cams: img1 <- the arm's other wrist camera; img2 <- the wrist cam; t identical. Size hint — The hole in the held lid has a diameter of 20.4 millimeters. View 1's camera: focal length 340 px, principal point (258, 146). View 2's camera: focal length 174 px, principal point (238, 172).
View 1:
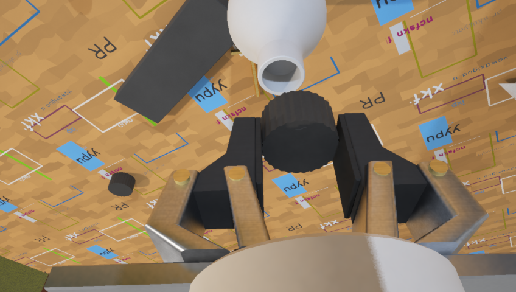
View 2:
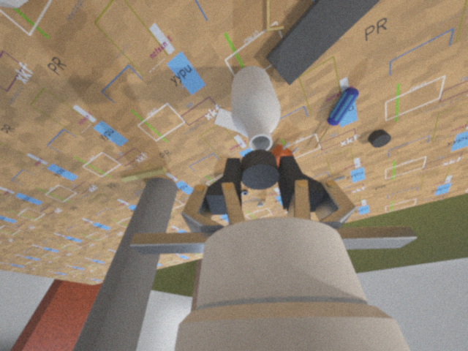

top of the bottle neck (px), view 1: (281, 76)
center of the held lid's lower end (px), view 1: (296, 118)
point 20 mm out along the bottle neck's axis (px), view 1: (284, 109)
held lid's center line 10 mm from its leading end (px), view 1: (299, 138)
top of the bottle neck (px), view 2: (260, 143)
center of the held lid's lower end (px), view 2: (258, 163)
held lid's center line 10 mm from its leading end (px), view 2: (259, 173)
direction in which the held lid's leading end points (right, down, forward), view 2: [-0.01, -0.73, 0.68]
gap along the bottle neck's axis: 23.9 mm
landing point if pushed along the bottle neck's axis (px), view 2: (255, 142)
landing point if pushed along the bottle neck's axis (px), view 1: (291, 79)
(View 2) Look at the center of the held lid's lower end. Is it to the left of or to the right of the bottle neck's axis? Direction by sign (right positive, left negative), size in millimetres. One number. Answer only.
-4.0
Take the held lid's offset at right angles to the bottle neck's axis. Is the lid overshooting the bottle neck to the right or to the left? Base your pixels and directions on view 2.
left
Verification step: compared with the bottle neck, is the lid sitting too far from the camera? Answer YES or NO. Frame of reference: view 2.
NO
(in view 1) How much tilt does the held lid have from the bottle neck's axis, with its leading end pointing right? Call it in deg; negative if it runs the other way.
-1
